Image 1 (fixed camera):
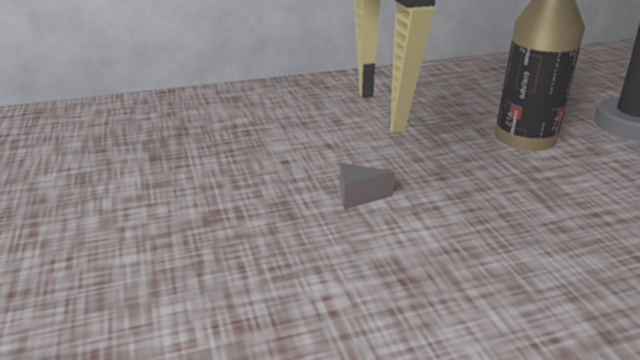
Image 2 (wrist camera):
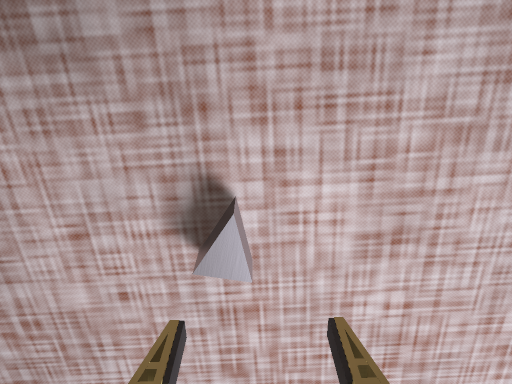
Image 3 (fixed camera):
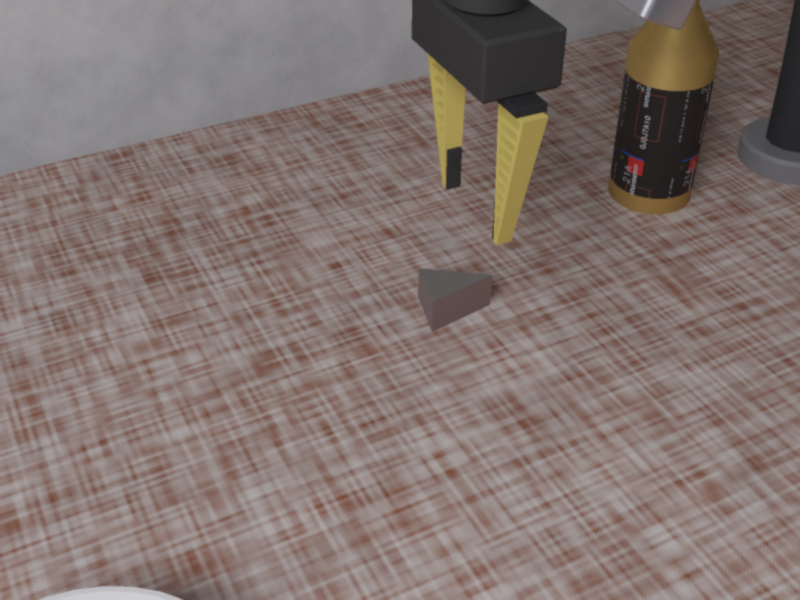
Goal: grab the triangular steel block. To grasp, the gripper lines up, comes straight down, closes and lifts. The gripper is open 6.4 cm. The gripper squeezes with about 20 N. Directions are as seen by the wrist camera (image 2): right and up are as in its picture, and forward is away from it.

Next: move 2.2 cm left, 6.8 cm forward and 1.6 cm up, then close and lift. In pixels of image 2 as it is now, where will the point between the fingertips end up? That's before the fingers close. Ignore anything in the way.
(223, 261)

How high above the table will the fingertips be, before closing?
2.6 cm

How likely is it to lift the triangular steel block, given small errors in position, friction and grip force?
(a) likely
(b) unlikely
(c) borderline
c

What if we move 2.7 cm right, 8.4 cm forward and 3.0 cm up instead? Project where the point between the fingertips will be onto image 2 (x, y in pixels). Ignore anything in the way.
(295, 235)

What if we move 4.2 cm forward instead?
(256, 297)
